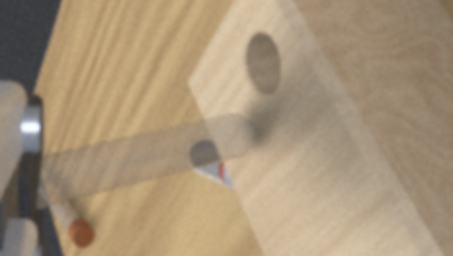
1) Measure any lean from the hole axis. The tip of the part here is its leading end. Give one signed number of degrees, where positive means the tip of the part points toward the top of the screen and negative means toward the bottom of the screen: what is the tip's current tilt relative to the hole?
4.0

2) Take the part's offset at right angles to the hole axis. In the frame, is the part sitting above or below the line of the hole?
Below

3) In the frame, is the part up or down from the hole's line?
It's down from the line in the frame.

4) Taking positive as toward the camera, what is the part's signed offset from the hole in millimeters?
-7 mm

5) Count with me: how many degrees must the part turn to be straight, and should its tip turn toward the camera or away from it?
4.9 degrees, toward the camera.

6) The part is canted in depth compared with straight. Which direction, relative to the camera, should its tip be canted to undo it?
Toward the camera
